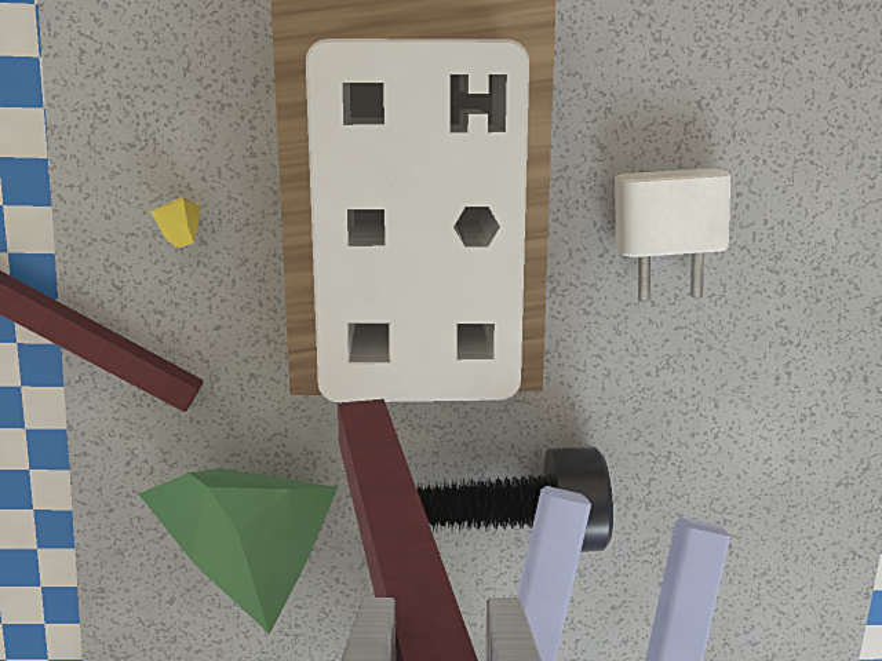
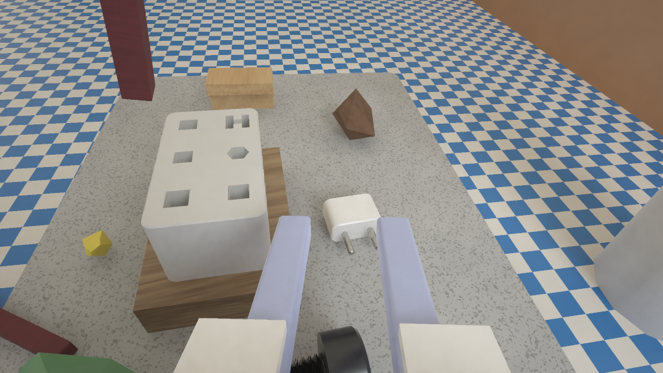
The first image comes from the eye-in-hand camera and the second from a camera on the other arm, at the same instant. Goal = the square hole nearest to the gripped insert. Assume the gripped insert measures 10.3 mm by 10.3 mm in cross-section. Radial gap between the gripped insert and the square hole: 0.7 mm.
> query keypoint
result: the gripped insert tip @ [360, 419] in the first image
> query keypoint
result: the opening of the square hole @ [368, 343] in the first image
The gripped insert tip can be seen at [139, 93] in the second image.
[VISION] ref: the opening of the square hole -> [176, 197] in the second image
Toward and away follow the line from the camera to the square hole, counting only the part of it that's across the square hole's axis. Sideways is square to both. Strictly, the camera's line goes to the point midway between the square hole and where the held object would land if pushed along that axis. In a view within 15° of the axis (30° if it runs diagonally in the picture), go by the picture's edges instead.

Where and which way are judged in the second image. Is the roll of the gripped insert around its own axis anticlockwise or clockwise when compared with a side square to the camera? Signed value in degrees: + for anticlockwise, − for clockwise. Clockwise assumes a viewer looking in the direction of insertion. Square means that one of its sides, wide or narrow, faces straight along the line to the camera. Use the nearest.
-14
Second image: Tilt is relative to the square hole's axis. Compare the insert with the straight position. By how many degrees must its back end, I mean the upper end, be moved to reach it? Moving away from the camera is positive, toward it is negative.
+10°
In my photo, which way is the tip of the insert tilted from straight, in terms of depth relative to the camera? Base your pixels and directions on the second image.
Away from the camera
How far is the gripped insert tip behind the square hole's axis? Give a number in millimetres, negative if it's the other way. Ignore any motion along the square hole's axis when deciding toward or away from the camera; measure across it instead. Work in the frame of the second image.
-0.2
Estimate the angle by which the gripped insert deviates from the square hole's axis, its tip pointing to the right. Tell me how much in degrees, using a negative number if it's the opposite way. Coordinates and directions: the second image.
-7
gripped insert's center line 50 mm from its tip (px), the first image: [401, 558]
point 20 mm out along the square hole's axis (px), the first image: [366, 364]
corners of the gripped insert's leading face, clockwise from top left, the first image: [340, 403], [380, 400], [380, 435], [341, 439]
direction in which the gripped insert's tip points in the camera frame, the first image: [-0.22, -0.39, 0.89]
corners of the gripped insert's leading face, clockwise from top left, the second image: [128, 85], [153, 87], [150, 101], [124, 99]
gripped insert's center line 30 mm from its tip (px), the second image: [125, 17]
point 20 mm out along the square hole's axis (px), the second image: [166, 167]
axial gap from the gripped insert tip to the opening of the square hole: 58.5 mm
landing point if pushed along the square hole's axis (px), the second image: [176, 198]
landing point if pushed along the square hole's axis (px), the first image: [368, 343]
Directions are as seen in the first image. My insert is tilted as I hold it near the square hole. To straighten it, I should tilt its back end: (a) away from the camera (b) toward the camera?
b
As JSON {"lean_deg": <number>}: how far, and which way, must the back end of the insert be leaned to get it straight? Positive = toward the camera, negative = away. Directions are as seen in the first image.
{"lean_deg": 6}
